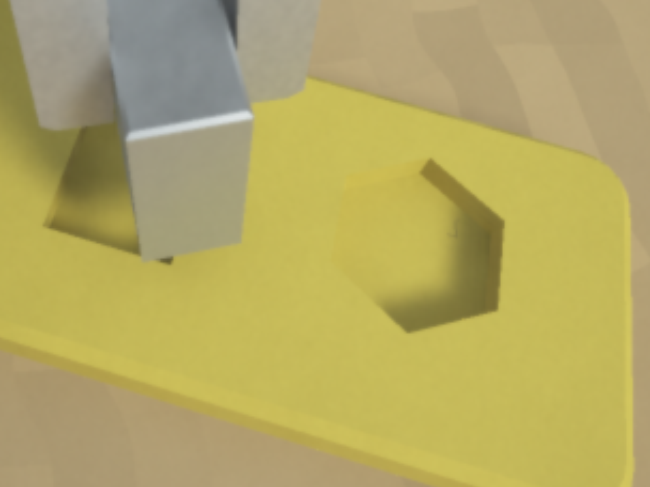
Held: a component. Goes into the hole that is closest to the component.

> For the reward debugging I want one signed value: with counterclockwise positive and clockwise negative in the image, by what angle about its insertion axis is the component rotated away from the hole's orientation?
27°

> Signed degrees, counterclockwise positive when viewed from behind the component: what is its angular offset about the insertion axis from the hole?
+27

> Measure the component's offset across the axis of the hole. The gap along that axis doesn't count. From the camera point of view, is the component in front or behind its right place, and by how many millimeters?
In front, 3.2 mm

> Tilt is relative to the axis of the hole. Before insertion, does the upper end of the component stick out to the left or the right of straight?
left

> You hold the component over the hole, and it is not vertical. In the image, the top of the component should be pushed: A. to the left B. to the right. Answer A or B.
B

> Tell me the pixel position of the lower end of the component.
[175, 177]

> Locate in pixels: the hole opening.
[136, 157]

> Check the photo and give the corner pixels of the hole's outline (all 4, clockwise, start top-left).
[105, 63], [220, 95], [171, 265], [42, 226]

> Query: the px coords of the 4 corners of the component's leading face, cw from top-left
[115, 115], [205, 99], [241, 244], [142, 264]

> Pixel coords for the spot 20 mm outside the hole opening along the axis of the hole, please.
[147, 51]

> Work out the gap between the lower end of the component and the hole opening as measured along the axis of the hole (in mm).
3.8 mm

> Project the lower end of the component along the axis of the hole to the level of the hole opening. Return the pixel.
[172, 193]
